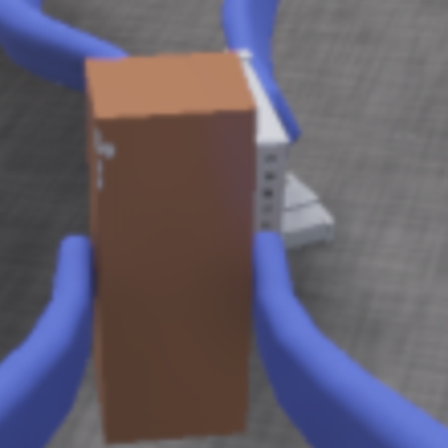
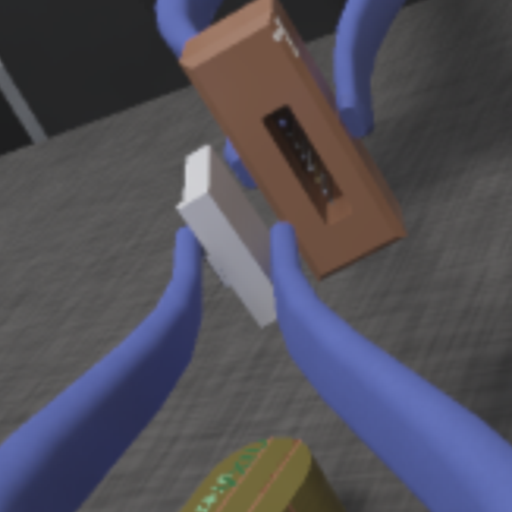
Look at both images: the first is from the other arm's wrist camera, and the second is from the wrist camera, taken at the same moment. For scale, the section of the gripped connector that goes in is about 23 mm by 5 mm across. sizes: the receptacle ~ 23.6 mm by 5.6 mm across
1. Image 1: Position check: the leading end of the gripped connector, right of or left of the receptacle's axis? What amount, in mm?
right, 15 mm
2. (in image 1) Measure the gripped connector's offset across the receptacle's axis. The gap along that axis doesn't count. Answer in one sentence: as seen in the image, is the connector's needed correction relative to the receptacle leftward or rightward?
Its needed correction is leftward.
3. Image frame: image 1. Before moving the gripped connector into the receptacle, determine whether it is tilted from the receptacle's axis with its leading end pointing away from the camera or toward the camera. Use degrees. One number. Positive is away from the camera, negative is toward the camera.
0
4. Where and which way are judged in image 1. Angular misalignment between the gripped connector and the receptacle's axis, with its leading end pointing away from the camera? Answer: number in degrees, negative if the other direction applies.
0
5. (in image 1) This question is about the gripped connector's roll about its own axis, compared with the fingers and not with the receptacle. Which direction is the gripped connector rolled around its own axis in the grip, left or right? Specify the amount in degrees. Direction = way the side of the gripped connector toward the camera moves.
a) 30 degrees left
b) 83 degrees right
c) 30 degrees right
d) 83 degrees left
c
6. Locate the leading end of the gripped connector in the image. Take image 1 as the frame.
[266, 217]
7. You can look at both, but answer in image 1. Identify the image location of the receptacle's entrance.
[155, 234]
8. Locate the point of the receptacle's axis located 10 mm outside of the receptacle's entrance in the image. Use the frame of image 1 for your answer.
[146, 193]
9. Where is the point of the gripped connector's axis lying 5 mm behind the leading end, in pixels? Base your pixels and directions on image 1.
[257, 198]
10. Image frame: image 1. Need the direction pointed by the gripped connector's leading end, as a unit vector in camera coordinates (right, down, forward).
[0.18, 0.49, -0.85]
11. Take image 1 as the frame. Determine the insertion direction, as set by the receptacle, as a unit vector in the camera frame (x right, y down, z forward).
[0.12, 0.51, -0.85]
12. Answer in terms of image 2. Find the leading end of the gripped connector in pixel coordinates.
[232, 201]
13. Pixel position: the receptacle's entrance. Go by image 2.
[307, 166]
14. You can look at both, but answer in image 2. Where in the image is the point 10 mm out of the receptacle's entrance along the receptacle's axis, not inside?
[308, 187]
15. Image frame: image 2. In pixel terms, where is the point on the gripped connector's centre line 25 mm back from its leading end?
[234, 260]
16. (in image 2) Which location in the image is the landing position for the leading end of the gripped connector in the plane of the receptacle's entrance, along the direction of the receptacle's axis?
[232, 200]
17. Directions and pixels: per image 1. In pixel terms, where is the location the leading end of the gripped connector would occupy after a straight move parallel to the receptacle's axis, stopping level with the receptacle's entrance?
[266, 220]
